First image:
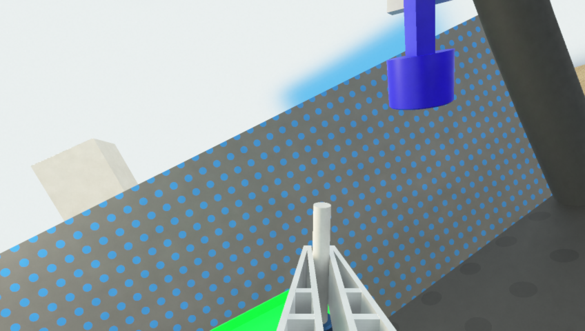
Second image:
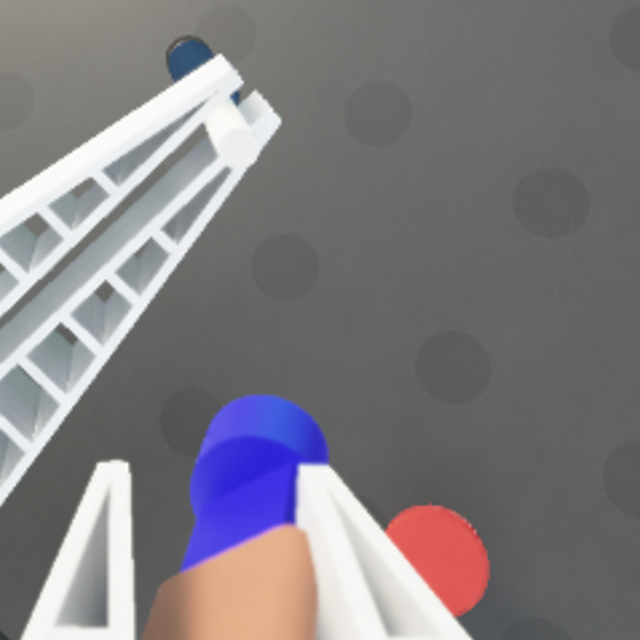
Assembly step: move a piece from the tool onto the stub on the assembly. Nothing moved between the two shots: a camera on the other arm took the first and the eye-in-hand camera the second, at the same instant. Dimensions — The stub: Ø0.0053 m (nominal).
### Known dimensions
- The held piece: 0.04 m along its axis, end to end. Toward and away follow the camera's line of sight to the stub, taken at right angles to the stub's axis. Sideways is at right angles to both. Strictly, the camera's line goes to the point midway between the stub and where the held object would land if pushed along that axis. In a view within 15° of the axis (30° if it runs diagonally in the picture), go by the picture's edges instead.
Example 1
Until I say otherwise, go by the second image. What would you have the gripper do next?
Tilt the piece's rear end 12.2 deg to the right and 5.9 deg further from the camera, pivoting on its leading end. Shift the piece 9.5 mm to the right and 24.8 mm nearer to the camera. Then push it straight on.
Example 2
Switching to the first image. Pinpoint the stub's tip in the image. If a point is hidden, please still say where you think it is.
x=322, y=205
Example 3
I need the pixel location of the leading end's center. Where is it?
x=420, y=103
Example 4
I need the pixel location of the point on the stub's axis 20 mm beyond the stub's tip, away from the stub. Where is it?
x=323, y=139
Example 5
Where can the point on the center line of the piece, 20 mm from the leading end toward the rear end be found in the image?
x=417, y=1
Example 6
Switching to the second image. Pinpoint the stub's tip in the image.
x=238, y=148
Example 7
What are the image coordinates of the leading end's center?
x=266, y=451
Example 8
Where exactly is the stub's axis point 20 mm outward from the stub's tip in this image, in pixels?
x=259, y=185
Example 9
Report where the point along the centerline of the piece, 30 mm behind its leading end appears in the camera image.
x=228, y=617
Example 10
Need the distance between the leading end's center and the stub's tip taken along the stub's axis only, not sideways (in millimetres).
29.9 mm
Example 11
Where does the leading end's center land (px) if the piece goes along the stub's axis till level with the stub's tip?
x=235, y=344
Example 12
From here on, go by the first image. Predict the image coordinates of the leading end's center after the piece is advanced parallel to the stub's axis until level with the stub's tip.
x=409, y=230
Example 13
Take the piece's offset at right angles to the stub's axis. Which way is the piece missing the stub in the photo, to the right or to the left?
It's missing it to the right.
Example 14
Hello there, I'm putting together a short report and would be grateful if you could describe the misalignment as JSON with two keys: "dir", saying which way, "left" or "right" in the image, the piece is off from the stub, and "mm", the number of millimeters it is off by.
{"dir": "right", "mm": 23.0}
